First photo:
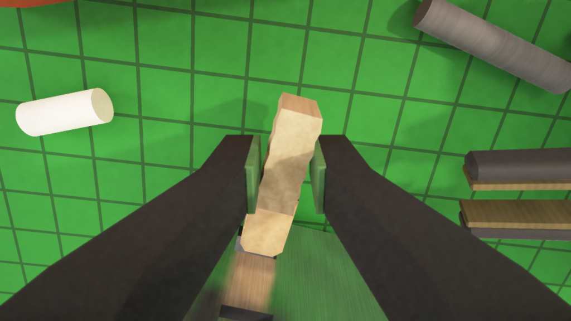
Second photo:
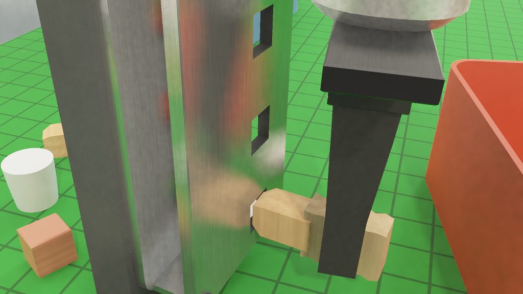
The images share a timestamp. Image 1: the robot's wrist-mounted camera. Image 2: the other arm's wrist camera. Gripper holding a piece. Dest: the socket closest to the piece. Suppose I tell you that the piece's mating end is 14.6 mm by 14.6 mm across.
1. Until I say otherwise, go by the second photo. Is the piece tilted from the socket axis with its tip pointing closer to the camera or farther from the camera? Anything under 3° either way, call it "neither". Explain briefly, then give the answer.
If it were straight, the piece would be seen about 70° from end-on
It's seen about 70° from end-on
Its tail end leans 70 - 70 = 0°
So: neither

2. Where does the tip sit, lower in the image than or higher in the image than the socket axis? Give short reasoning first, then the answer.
Tip at (257, 208), socket at (258, 210)
Gap along the axis ≈ 0.2 mm
Pushed straight in, it lands at (257, 208)
Its miss has a component of 1.8 px up in the image
Scale that way ≈ 2.42 px/mm
Offset = 1.8 / 2.42 = 0.7 mm
So: higher
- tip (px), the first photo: (259, 245)
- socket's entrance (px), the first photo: (257, 241)
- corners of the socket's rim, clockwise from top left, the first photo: (239, 225), (277, 233), (276, 259), (234, 250)
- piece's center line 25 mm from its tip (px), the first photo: (276, 185)
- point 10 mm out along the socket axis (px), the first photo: (263, 219)
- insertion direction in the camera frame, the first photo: [-0.26, 0.89, 0.38]
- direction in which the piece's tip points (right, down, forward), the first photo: [-0.26, 0.89, 0.38]
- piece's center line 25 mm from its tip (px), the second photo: (314, 226)
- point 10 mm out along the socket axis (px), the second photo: (280, 217)
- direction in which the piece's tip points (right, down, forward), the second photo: [-0.90, -0.25, 0.37]
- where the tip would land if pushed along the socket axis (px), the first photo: (259, 245)
